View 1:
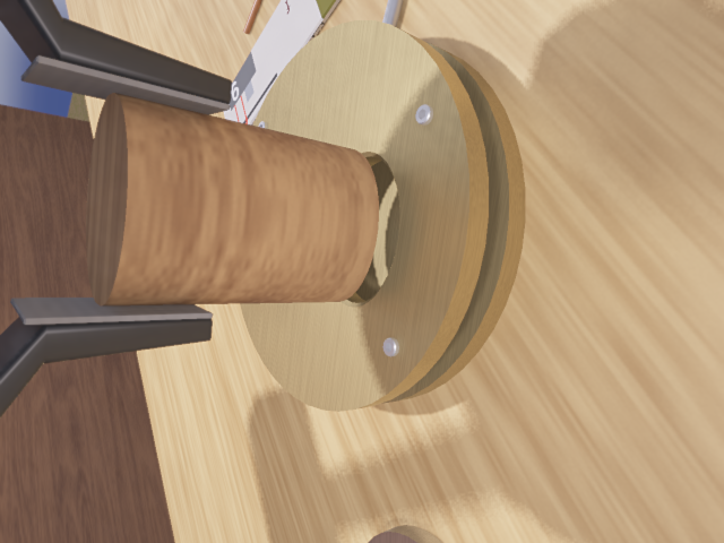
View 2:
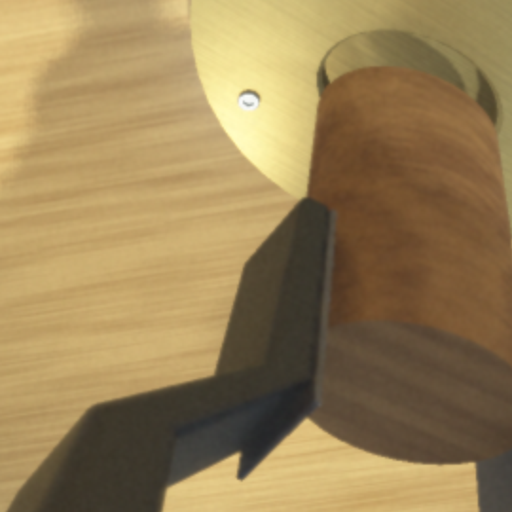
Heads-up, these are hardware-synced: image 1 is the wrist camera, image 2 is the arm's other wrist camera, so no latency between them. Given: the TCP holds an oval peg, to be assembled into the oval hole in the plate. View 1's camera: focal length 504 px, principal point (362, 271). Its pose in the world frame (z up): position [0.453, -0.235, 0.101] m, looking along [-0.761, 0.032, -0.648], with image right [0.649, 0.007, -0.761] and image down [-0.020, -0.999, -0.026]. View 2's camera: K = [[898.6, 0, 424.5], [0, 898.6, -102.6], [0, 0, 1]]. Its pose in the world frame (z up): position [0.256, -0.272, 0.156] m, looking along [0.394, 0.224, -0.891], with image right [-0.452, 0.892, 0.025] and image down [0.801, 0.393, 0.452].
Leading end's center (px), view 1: (340, 226)
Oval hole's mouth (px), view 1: (358, 230)
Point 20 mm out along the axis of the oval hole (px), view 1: (290, 223)
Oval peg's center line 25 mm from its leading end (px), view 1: (246, 216)
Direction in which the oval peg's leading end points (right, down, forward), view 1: [0.76, 0.03, 0.65]
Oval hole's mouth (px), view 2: (411, 100)
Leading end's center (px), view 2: (409, 131)
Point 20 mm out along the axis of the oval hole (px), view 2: (412, 177)
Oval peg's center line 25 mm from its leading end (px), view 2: (410, 238)
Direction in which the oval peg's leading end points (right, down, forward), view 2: [-0.03, -0.45, 0.89]
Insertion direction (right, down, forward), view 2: [-0.03, -0.45, 0.89]
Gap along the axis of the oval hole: 6.8 mm
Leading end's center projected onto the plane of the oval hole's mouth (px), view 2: (408, 107)
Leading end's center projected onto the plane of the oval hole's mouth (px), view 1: (362, 228)
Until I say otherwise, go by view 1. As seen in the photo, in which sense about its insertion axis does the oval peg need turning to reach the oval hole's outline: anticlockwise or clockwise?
clockwise
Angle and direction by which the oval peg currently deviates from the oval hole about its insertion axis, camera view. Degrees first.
2° counterclockwise
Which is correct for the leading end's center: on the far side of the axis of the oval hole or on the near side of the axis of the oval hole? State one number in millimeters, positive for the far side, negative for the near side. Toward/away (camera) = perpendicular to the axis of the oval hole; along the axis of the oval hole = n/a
-1.6
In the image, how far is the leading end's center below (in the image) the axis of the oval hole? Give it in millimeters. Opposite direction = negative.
-0.6
